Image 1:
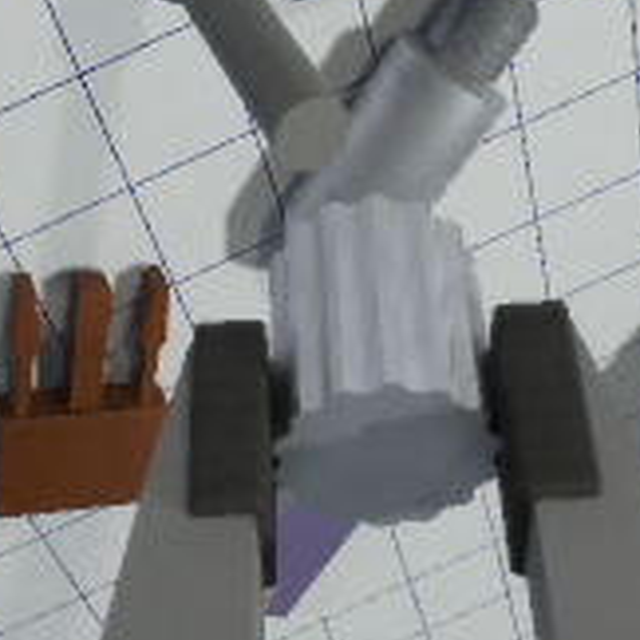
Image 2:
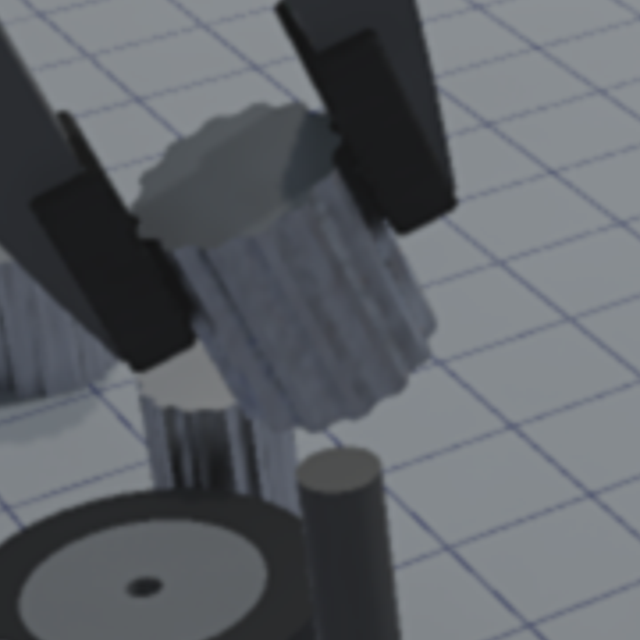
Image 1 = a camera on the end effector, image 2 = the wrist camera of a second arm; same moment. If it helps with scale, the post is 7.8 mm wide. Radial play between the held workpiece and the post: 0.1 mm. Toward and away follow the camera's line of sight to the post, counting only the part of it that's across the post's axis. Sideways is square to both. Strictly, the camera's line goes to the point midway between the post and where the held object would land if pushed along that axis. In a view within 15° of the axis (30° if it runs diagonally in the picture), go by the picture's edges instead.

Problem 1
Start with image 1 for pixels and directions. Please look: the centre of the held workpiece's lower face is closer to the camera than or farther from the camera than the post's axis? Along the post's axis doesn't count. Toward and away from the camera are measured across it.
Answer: farther

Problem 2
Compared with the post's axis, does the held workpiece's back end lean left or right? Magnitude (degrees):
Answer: 19° left

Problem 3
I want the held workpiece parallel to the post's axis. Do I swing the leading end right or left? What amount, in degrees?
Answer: 19° left
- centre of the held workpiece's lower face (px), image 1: (371, 274)
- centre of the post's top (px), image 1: (312, 135)
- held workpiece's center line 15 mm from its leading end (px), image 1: (381, 400)
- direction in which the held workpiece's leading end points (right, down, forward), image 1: [0.01, -0.79, 0.61]
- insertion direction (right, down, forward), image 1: [-0.30, -0.68, 0.67]
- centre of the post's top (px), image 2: (338, 468)
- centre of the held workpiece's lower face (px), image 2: (336, 357)
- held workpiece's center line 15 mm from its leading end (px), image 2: (266, 231)
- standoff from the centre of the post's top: 14.9 mm
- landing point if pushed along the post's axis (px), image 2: (353, 500)
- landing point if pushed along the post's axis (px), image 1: (314, 186)

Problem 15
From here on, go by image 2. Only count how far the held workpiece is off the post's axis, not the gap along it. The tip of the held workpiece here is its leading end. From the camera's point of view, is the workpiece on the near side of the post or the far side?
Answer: The near side.

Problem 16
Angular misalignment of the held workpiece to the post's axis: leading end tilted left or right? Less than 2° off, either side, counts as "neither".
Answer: right

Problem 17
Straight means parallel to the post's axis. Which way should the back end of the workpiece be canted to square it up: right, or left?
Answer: It should be canted right.
